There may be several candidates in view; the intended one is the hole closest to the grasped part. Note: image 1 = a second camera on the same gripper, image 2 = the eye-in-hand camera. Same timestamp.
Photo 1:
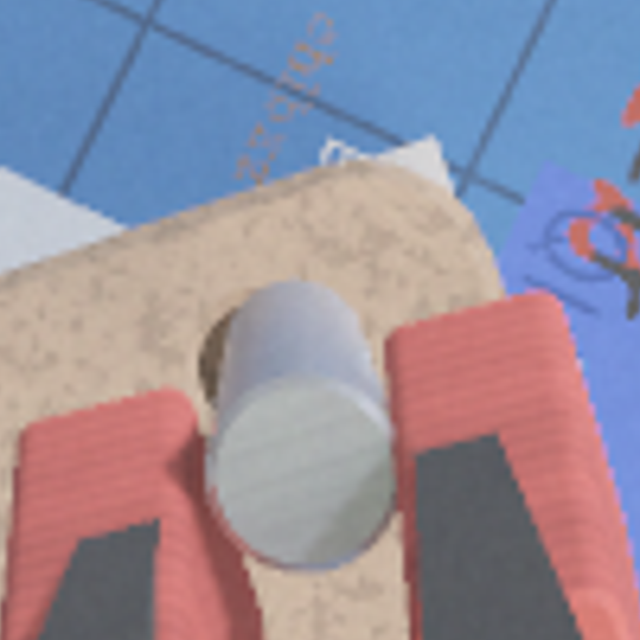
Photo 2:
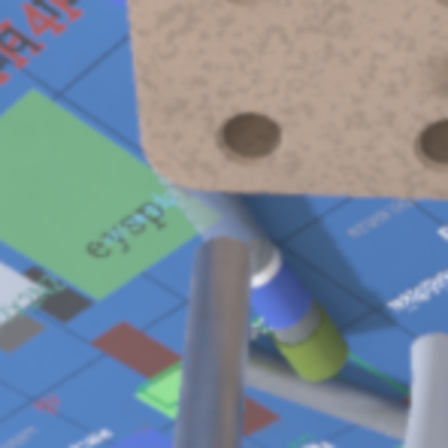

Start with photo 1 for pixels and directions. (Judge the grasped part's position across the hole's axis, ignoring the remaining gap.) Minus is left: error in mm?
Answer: 1.7 mm
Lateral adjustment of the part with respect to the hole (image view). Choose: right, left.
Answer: Left
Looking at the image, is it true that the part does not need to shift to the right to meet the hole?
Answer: Yes
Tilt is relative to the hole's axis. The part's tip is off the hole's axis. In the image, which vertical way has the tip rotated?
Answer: Up
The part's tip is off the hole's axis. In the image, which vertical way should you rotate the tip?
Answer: Down
